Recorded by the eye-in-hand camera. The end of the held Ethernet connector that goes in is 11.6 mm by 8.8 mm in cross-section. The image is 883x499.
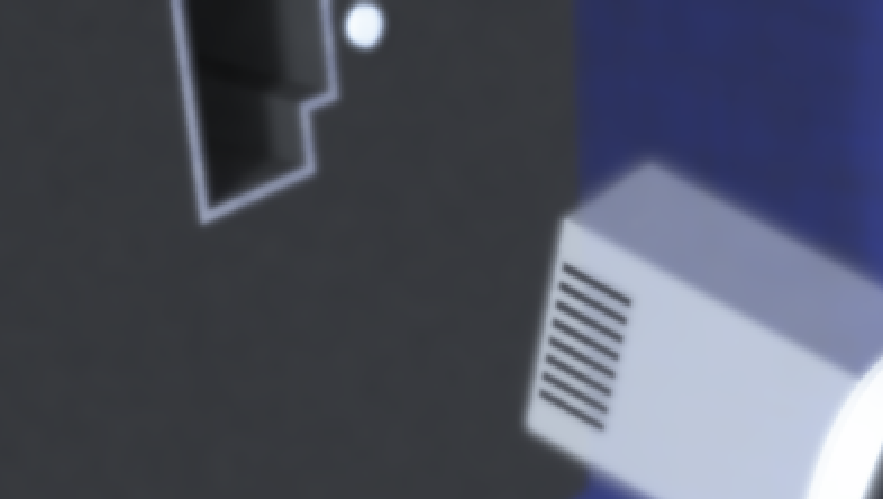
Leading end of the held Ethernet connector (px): [583, 294]
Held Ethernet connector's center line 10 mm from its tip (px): [772, 398]
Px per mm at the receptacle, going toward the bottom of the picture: 20.9
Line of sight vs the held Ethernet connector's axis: 68°
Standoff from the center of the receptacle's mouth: 22 mm
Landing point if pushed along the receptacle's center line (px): [197, 175]
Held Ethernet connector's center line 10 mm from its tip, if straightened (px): [775, 353]
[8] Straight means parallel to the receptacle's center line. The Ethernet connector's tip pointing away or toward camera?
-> toward
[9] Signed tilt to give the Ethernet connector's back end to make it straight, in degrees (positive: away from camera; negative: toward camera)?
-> -9°
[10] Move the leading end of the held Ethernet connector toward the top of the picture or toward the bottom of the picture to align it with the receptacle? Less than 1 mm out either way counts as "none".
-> Up
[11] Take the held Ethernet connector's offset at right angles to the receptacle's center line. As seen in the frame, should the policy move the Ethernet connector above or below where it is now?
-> Above
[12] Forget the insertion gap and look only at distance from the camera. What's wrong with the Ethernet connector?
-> Too close to the camera.
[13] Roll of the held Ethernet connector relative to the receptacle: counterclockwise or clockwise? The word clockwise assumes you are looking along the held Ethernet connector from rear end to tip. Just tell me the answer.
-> Counterclockwise
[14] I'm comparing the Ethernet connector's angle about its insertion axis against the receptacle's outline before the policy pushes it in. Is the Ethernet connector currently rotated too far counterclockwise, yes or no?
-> Yes.
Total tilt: 15°
